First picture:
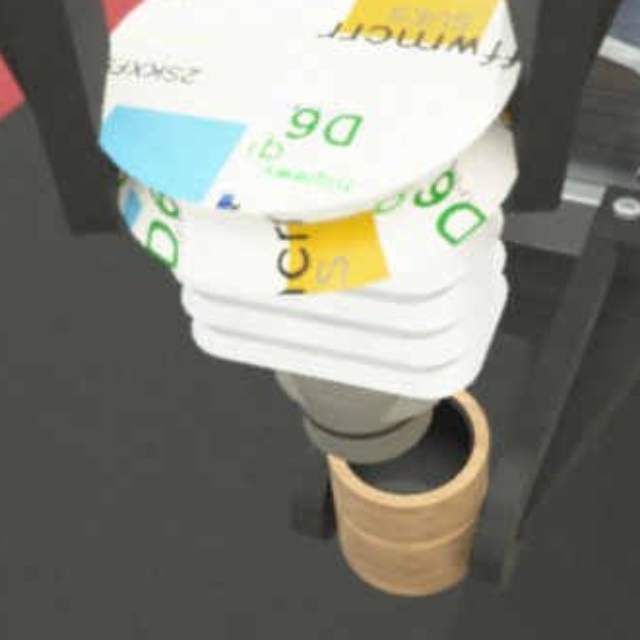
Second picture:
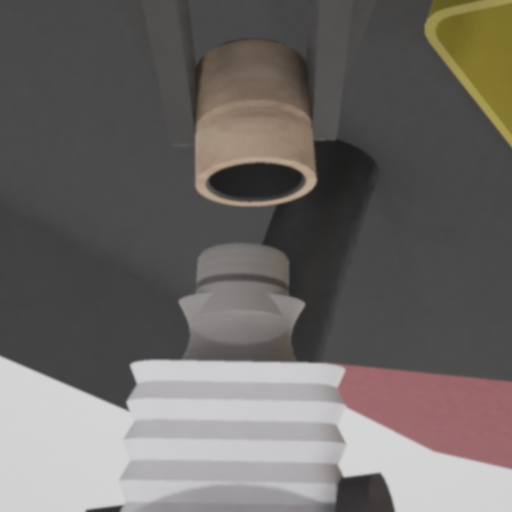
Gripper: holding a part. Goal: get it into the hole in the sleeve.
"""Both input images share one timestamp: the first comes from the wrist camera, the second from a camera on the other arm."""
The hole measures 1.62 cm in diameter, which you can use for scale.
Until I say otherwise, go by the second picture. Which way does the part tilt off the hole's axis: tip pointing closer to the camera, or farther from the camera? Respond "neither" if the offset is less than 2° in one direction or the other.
neither

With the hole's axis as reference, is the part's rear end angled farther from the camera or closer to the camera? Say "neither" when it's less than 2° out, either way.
neither

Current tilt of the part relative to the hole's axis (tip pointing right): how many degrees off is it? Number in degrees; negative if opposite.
4

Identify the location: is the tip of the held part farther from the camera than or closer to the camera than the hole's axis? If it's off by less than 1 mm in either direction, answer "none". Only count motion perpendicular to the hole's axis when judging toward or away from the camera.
farther

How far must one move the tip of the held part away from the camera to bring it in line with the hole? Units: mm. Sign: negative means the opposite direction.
-5

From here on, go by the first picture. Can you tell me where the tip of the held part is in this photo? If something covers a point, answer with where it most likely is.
x=368, y=412

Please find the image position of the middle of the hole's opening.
x=407, y=436

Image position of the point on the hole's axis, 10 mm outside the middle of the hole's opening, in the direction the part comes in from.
x=404, y=390

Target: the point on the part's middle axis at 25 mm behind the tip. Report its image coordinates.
x=341, y=268

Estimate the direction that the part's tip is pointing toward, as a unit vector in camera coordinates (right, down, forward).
[0.13, 0.68, 0.72]

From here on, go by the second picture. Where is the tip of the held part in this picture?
x=243, y=257

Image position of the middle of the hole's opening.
x=256, y=183

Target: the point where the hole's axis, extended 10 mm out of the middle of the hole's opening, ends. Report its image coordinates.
x=258, y=239

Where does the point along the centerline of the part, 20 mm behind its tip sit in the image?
x=239, y=379

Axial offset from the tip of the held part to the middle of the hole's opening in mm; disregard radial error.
11 mm

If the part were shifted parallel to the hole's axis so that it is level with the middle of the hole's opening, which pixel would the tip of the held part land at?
x=241, y=196

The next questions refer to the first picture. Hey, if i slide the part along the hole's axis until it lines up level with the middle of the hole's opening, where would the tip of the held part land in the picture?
x=374, y=465

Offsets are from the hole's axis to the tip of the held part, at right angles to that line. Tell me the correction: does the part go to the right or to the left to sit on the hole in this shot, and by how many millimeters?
To the right, 4 millimeters

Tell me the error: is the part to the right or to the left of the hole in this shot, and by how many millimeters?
To the left, 4 millimeters
